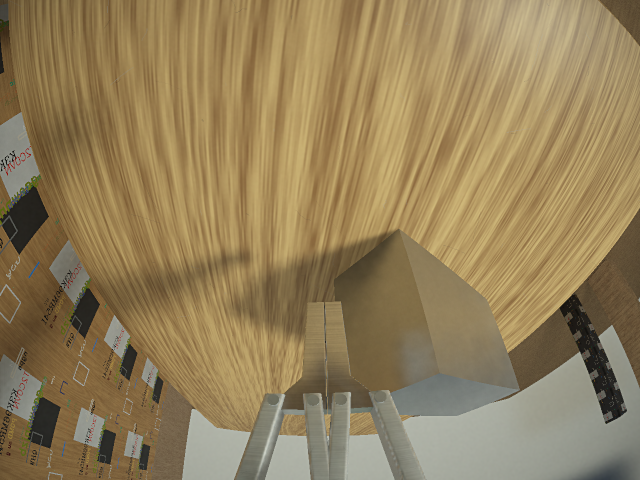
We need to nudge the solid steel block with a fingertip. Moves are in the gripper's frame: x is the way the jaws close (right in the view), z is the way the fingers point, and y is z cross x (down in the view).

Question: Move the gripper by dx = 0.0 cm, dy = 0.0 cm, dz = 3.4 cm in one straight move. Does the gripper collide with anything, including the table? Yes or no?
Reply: No

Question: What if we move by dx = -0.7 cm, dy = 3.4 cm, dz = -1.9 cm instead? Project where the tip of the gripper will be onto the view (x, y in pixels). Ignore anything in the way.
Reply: (314, 370)

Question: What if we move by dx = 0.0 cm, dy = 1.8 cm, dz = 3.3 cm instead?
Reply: (323, 279)

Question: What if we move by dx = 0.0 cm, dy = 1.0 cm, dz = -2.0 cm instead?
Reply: (325, 353)

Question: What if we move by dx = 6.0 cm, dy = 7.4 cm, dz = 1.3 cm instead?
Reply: (407, 343)
